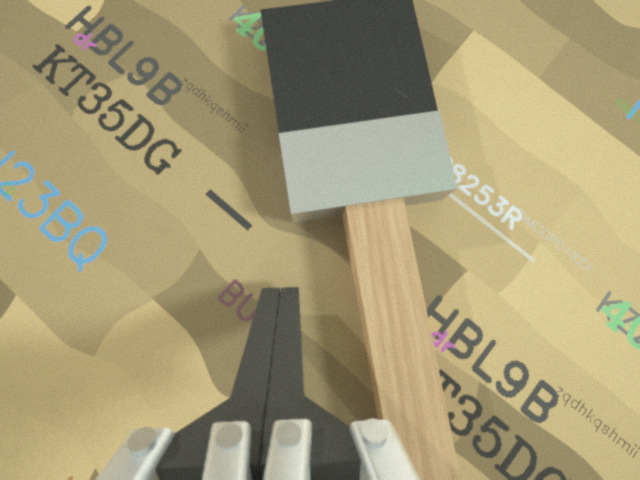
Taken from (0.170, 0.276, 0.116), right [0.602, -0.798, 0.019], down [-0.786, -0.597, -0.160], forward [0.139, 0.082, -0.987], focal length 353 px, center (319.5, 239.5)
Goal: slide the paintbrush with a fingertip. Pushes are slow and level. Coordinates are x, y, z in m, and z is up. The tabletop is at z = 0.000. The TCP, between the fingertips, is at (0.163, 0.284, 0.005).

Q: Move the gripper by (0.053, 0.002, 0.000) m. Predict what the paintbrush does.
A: It slides along with almost no turn.
